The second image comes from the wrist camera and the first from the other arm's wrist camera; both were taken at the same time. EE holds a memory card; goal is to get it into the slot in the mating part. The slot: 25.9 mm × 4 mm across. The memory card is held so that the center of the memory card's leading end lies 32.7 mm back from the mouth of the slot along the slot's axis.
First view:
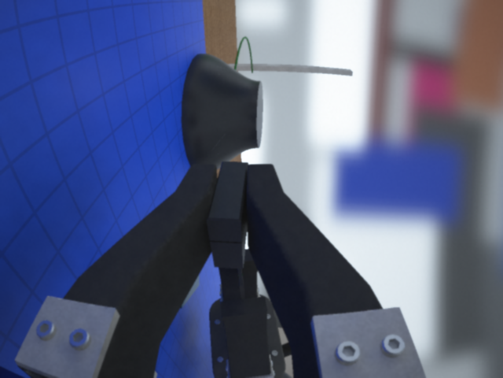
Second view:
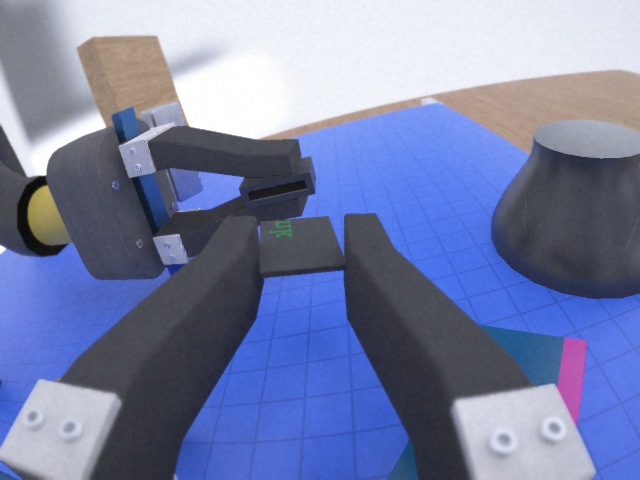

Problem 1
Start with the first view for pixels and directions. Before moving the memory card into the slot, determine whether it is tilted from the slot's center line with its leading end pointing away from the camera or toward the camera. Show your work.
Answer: Leading end at [238, 264]
30 mm back along its center line: [241, 288]
If it were straight, that would be at [241, 294]
The difference has a component of 5.9 px away from the camera
At about 1.43 px/mm, that's 5.9 / 1.43 = 4.1 mm
Its tail end leans asin(4.1 / 30) = 8° that way, so its leading end points toward the camera
Answer: toward

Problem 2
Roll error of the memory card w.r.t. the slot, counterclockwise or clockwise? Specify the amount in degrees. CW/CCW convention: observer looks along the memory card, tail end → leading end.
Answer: clockwise, 11 degrees

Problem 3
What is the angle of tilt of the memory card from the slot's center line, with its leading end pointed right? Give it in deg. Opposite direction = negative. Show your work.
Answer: Leading end at [238, 264]
30 mm back along its center line: [241, 288]
If it were straight, that would be at [241, 294]
The difference has a component of 1.1 px right
At about 1.71 px/mm, that's 1.1 / 1.71 = 0.6 mm
Its tail end leans asin(0.6 / 30) = 1° that way, so its leading end points left
Answer: -1

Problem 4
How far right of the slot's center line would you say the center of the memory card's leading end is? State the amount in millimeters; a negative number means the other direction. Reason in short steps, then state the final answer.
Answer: Leading end at [238, 264], slot at [233, 235]
Gap along the axis ≈ 32.7 mm
Pushed straight in, it lands at [235, 216]
Its miss has a component of 3.7 px right
Scale that way ≈ 2.46 px/mm
Offset = 3.7 / 2.46 = 1.5 mm
Answer: 1.5

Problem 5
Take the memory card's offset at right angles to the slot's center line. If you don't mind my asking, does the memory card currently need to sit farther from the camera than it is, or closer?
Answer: closer

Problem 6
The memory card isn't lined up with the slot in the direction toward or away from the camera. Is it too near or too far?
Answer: Too far
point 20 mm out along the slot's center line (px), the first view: [235, 265]
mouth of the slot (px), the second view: [276, 190]
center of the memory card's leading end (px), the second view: [294, 221]
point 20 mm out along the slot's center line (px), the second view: [270, 211]
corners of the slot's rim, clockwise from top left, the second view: [247, 193], [304, 180], [306, 188], [250, 201]
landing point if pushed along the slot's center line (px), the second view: [299, 186]
